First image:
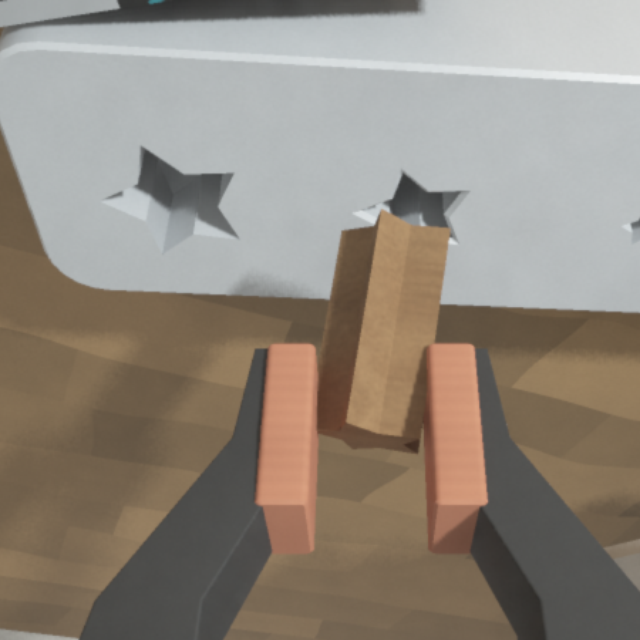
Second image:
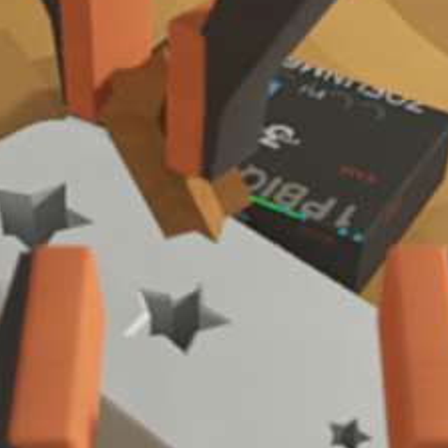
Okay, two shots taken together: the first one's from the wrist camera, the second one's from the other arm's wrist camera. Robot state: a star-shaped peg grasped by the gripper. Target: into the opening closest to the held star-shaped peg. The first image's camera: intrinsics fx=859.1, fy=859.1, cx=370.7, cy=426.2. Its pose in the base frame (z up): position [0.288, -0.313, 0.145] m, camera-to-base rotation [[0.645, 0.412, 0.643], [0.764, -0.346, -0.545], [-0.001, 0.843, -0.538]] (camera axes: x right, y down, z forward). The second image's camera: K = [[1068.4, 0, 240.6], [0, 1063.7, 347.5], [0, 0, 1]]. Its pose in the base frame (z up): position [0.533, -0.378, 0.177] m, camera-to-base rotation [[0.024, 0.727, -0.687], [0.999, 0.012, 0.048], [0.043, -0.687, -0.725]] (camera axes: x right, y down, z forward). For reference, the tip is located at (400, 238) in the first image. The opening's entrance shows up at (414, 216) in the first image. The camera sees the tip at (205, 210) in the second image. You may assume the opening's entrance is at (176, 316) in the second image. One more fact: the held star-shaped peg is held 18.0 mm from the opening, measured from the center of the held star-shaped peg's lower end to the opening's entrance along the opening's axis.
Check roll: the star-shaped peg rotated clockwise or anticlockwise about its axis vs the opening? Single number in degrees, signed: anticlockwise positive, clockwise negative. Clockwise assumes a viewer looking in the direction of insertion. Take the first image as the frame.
+4

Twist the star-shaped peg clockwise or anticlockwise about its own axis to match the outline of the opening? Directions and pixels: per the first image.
clockwise

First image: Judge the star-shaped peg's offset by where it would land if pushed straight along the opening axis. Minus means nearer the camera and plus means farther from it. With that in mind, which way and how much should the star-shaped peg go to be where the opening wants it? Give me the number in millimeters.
+12.6 mm

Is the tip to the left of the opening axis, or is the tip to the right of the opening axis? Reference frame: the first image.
left

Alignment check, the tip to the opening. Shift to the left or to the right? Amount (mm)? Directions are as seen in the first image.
2.6 mm right

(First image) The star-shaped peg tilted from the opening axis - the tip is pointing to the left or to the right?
right

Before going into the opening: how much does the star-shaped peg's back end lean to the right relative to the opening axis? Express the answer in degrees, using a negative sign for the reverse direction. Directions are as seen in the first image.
-10

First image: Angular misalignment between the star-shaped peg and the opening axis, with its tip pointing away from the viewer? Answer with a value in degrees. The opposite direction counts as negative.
-19

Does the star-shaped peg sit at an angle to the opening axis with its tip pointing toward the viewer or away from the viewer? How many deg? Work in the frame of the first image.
19° toward
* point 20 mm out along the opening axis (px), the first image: (417, 297)
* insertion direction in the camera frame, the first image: [0.00, -0.84, 0.54]
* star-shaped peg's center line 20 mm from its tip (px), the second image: (171, 141)
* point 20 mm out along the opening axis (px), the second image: (176, 241)
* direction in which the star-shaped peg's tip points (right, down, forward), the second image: [0.28, 0.53, 0.80]
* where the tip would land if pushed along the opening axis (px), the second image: (203, 277)
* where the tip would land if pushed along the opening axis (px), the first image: (398, 163)
